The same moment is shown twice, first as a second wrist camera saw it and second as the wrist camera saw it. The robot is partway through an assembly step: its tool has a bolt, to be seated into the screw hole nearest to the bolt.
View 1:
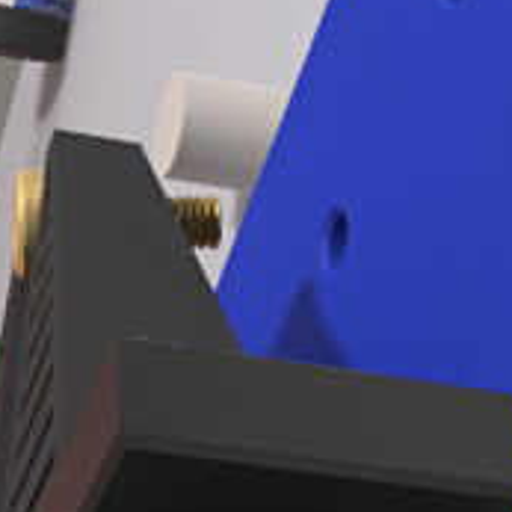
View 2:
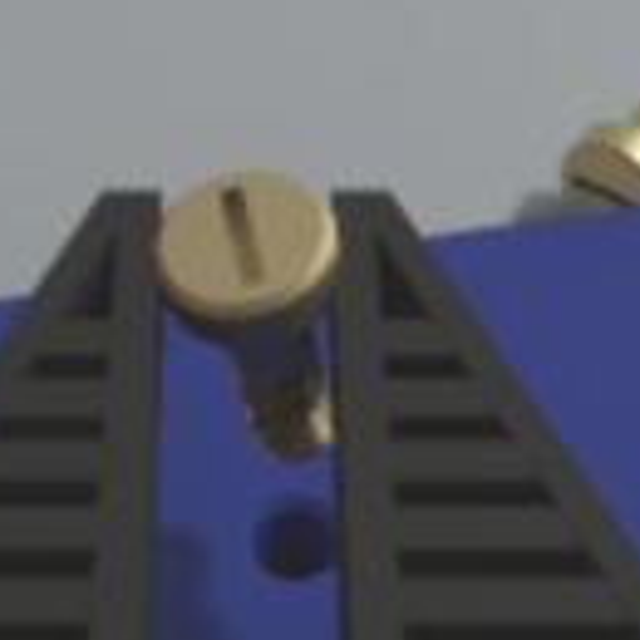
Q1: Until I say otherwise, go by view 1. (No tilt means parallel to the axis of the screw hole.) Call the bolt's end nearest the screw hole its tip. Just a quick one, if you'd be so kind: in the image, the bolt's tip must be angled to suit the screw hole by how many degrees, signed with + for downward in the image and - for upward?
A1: +10°
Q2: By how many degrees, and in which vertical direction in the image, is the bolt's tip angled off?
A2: 10° up
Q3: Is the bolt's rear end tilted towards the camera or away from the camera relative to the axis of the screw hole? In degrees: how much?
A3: Away, 5 degrees
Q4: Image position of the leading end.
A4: x=216, y=222
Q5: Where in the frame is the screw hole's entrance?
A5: x=332, y=241
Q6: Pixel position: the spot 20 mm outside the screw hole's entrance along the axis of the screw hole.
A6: x=156, y=212
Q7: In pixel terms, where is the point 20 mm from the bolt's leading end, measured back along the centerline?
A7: x=30, y=224
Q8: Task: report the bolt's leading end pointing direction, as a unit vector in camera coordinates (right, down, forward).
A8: [1.00, 0.00, 0.10]
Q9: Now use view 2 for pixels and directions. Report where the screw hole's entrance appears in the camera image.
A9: x=293, y=537
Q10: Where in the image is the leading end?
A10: x=296, y=426
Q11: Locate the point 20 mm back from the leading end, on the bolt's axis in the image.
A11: x=246, y=250
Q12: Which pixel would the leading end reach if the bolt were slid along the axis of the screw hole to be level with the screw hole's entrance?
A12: x=293, y=537
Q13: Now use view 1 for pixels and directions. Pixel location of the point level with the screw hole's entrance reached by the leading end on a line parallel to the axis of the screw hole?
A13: x=332, y=241
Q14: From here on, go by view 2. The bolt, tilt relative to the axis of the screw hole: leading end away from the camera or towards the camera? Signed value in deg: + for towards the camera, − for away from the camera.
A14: -5
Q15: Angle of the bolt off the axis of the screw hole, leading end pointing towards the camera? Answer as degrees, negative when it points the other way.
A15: -5
